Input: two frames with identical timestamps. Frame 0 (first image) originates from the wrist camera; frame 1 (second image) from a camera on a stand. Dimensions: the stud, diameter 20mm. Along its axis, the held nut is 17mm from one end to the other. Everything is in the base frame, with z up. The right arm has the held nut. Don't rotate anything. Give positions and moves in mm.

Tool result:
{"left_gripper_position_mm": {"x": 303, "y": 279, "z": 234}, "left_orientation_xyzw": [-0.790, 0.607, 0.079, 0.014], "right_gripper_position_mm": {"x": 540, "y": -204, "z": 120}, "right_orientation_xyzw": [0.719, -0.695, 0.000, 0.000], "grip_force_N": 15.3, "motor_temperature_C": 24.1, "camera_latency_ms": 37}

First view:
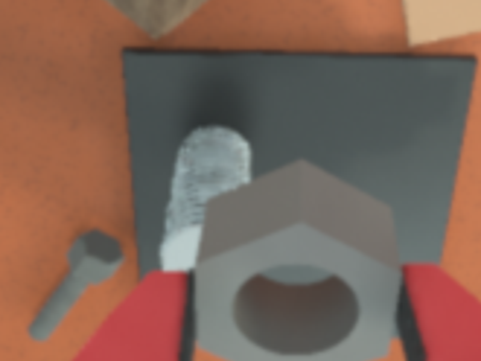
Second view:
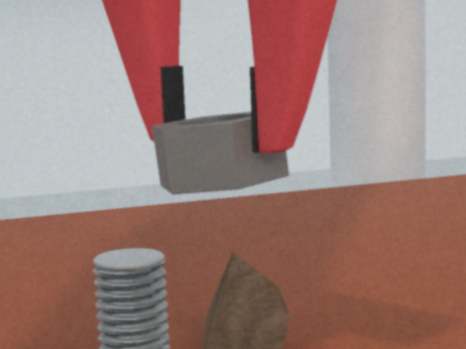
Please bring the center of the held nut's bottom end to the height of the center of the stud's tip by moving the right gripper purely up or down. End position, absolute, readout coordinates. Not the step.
{"x": 540, "y": -204, "z": 100}
